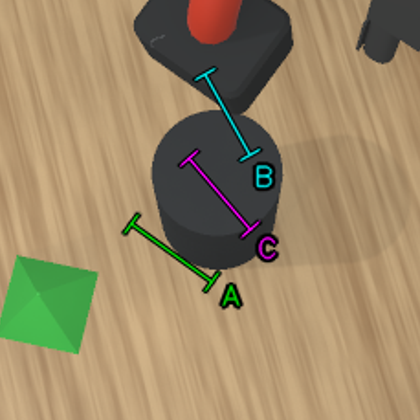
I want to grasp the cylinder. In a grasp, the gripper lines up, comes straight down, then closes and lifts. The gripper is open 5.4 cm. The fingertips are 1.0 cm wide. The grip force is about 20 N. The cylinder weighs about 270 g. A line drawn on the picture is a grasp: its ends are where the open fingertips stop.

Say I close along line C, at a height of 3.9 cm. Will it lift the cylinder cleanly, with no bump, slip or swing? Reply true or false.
false
